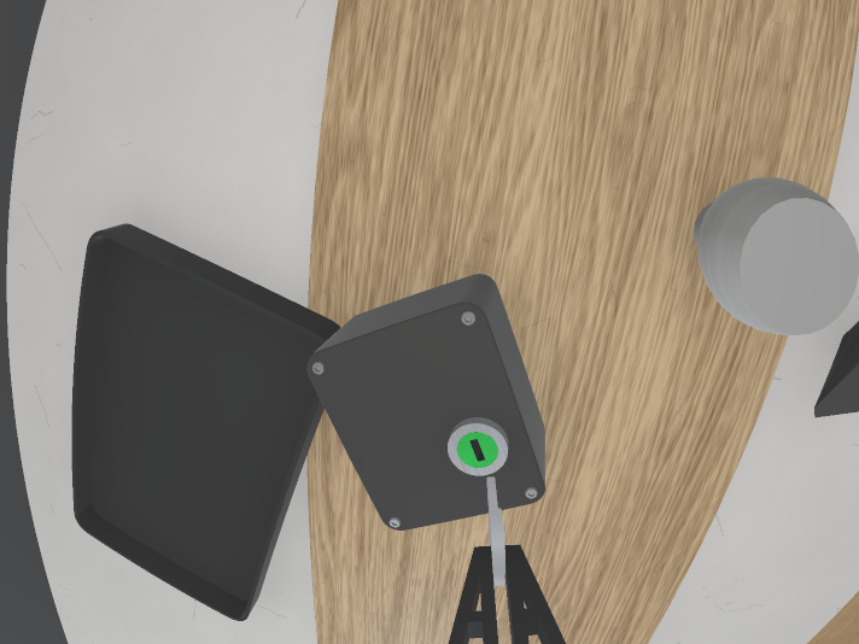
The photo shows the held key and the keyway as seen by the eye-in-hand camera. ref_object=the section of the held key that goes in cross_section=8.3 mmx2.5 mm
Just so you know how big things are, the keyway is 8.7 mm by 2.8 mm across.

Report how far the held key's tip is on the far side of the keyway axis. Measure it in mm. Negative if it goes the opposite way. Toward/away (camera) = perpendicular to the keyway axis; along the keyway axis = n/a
4.0
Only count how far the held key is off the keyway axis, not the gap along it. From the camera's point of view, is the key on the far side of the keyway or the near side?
The far side
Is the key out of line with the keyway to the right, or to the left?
right
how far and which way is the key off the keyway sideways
6.2 mm right
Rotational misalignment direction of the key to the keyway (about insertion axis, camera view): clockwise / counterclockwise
clockwise
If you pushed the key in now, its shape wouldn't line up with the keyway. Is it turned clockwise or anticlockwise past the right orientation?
It's turned clockwise past it.
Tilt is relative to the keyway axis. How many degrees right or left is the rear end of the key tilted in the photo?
8° right.
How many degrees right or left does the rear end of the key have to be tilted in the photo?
8° left.
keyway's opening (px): x=477, y=450
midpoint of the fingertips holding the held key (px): x=497, y=553
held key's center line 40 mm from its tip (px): x=498, y=568
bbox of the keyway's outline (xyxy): [469, 438, 485, 461]
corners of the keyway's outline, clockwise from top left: x=469, y=440, x=477, y=438, x=485, y=459, x=477, y=461
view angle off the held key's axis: 36 degrees
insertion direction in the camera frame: [0.12, -0.47, 0.87]
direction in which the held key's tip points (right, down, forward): [-0.02, -0.50, 0.86]
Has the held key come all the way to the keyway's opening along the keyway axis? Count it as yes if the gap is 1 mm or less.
no
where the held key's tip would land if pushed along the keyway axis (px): x=493, y=463
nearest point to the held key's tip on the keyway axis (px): x=473, y=468
